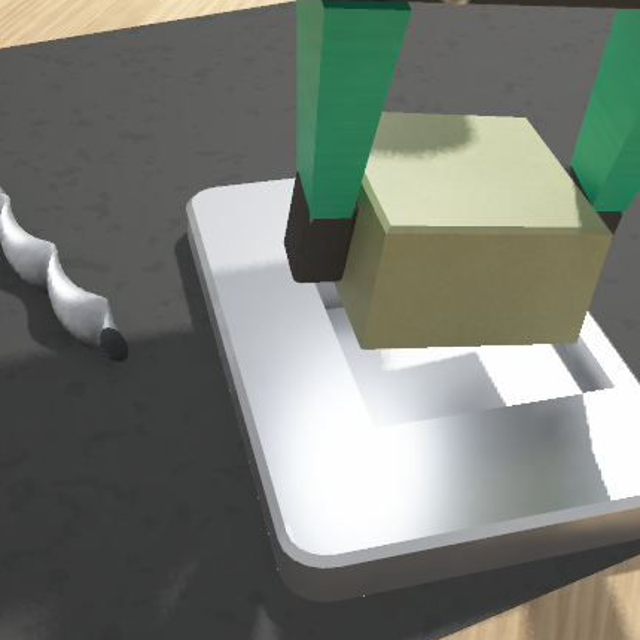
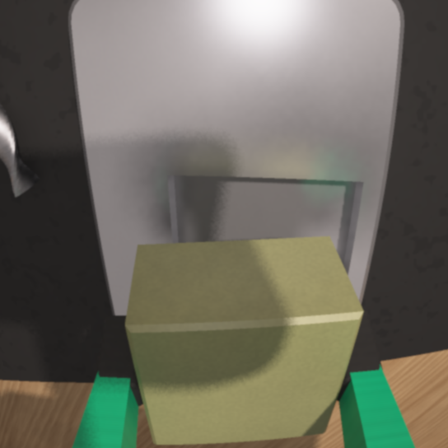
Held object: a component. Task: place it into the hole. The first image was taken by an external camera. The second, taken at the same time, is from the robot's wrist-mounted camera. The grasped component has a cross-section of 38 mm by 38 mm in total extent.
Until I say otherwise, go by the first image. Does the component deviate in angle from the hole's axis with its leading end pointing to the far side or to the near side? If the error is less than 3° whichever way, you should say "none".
none
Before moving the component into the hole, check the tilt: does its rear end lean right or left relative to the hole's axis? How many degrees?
right, 9°
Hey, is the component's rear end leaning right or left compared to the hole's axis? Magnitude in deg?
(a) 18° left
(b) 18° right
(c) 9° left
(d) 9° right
d
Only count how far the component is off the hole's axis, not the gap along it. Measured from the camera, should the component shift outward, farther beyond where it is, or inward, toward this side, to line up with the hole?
Outward
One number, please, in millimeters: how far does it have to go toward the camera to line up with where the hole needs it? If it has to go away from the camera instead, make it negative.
-5.2 mm
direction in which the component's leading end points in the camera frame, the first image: [-0.19, 0.83, 0.52]
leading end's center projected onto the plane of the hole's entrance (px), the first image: (432, 347)
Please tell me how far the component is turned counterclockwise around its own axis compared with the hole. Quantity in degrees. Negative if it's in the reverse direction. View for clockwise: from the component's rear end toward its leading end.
0
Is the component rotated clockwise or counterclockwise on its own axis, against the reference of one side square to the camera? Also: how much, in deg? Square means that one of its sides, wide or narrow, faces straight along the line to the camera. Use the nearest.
counterclockwise, 26°
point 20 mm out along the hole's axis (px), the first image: (463, 241)
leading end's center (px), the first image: (436, 281)
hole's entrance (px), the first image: (457, 332)
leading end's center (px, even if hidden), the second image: (234, 308)
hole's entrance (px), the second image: (262, 260)
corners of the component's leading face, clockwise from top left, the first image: (313, 224), (496, 225), (568, 343), (363, 349)
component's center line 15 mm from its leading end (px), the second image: (240, 360)
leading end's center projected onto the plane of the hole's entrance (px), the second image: (237, 270)
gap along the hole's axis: 14.5 mm
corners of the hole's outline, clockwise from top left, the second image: (167, 175), (363, 181), (337, 327), (179, 321)
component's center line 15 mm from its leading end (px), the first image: (454, 209)
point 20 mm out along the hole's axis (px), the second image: (260, 315)
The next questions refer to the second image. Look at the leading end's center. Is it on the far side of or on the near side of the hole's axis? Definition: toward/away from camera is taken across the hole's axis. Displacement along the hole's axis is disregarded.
far side
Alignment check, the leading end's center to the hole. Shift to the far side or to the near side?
near side
